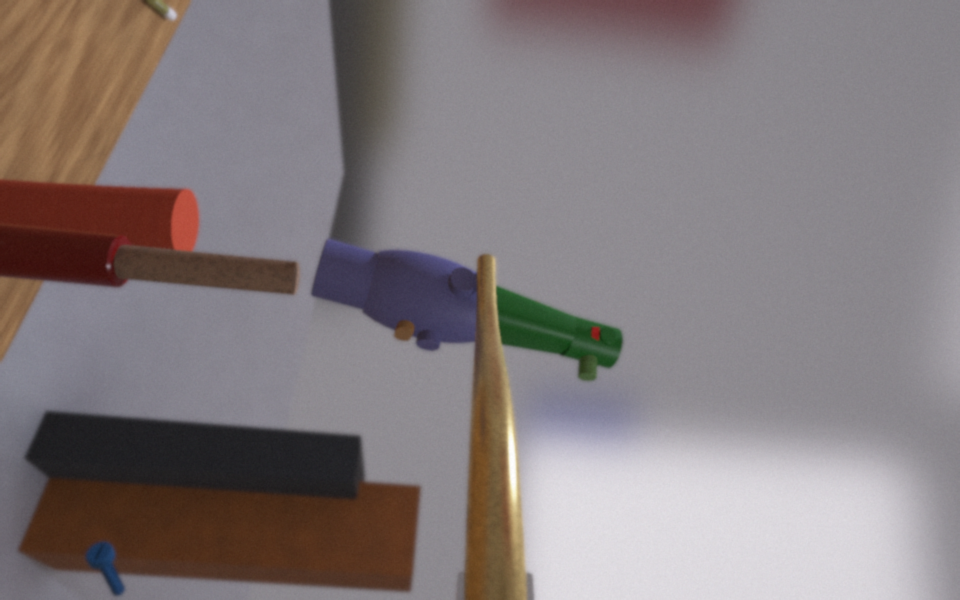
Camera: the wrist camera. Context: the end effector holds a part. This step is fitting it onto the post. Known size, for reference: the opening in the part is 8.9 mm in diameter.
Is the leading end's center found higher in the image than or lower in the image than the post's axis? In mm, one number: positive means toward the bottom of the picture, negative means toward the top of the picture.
-3
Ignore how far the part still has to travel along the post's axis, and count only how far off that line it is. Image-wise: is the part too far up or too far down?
Too far up
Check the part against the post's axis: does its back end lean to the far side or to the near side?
far side
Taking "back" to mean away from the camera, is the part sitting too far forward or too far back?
too far forward
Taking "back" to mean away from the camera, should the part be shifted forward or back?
back
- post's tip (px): (296, 278)
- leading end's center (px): (318, 267)
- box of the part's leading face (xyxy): [310, 238, 327, 295]
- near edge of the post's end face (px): (292, 278)
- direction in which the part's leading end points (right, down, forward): [-0.94, -0.26, -0.20]
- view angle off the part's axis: 87°
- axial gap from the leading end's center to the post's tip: 6 mm
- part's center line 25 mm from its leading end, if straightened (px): (419, 276)
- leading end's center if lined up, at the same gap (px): (320, 280)
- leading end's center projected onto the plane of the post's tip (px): (293, 264)
